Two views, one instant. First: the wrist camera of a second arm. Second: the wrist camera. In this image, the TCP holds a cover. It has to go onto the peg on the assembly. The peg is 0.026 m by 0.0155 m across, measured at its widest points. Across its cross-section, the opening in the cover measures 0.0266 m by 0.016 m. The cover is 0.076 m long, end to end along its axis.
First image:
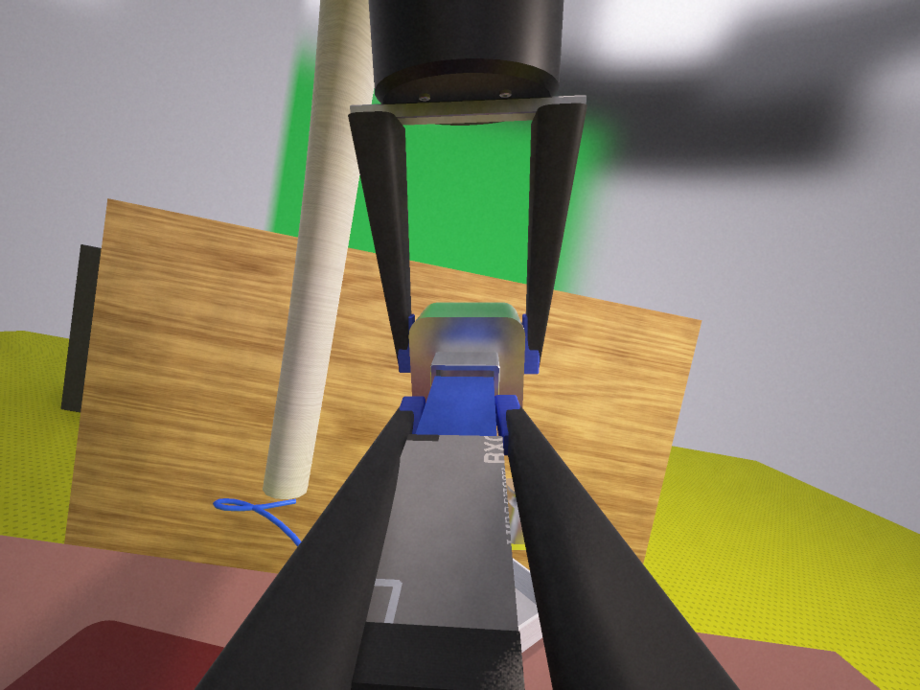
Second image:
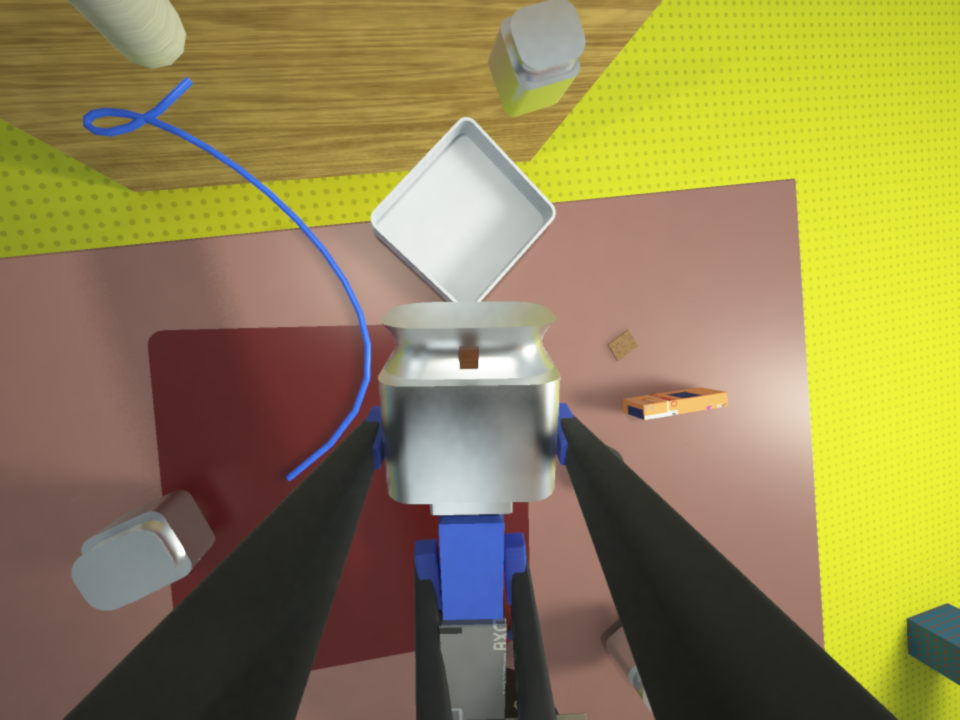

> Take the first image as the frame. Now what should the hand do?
It's lined up and straight, so guide it straight on.
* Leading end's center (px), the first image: x=464, y=386
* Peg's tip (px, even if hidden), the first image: x=464, y=390
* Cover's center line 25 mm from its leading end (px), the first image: x=467, y=368
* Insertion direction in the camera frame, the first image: [-0.07, 0.30, -0.95]
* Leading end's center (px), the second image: x=471, y=497
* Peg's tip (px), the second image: x=471, y=506
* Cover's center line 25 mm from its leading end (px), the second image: x=470, y=443
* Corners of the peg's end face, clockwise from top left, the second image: x=445, y=498, x=497, y=497, x=499, y=515, x=443, y=516
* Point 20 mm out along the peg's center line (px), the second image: x=470, y=464
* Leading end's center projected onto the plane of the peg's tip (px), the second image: x=471, y=507
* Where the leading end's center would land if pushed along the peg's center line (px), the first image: x=464, y=390
